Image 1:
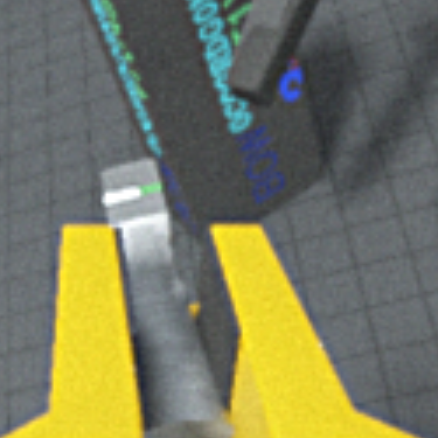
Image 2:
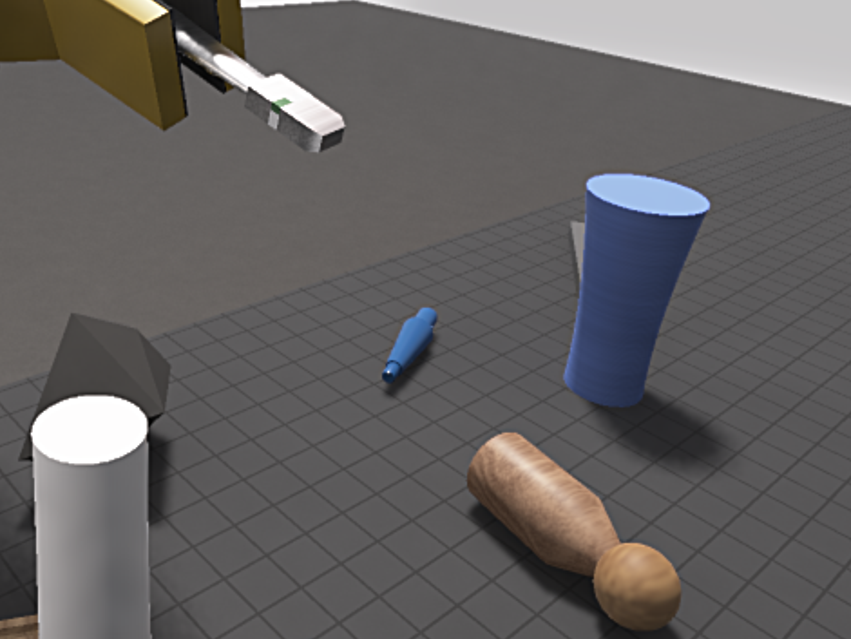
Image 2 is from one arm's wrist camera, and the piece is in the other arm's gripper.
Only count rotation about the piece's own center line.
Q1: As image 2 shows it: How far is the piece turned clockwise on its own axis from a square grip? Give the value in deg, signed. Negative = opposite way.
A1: +15.1
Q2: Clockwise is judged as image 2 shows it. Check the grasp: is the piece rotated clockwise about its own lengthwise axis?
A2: yes
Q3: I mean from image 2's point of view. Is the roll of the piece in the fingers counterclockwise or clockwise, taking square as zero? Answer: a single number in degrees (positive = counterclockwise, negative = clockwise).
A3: -15.1
